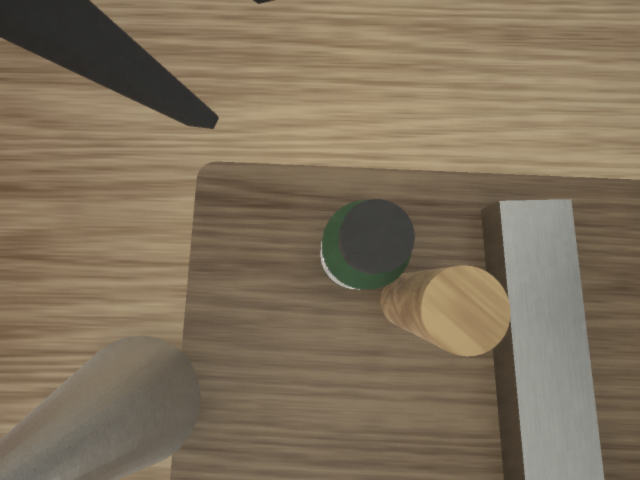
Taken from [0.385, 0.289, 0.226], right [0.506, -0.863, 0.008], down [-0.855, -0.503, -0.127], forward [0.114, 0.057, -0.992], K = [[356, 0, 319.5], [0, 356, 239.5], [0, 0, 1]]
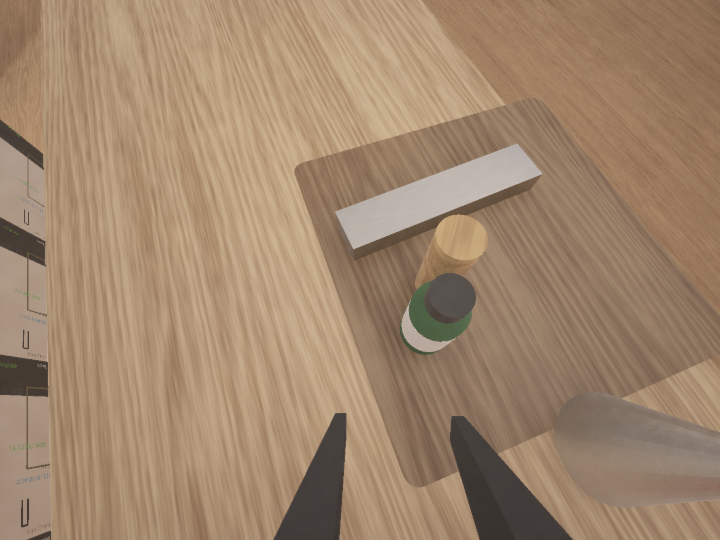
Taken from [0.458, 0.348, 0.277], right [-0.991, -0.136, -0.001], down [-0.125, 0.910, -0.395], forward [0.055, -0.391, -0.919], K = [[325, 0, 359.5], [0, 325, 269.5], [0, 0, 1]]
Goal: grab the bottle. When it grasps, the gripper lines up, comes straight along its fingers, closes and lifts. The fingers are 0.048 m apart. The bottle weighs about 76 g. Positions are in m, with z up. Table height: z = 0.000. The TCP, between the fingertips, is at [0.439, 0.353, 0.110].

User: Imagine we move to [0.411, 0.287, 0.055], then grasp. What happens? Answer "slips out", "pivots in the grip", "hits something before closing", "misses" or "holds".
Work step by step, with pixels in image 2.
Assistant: Open fingertips: [404, 322] and [473, 324]
Their height above the table: 0.055 m
Way in: clear.
The fingers overlap it by 0.021 m from their tips.
Width at the pads: 0.040 m
Once gripped, the pads press on it about 10° from head-on.
Weight: about 76 g
Center of mass: [433, 317]
The pads can hold that.
Answer: holds

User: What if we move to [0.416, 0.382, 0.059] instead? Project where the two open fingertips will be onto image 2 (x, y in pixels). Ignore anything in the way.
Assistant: [383, 483] and [467, 486]

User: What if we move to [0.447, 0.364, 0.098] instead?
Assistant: [328, 447] and [427, 450]

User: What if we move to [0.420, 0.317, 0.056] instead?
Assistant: [386, 365] and [460, 367]

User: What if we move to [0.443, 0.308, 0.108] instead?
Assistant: [352, 329] and [444, 331]

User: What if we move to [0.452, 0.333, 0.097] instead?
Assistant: [330, 379] and [421, 381]

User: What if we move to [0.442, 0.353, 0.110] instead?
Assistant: [342, 423] and [446, 426]
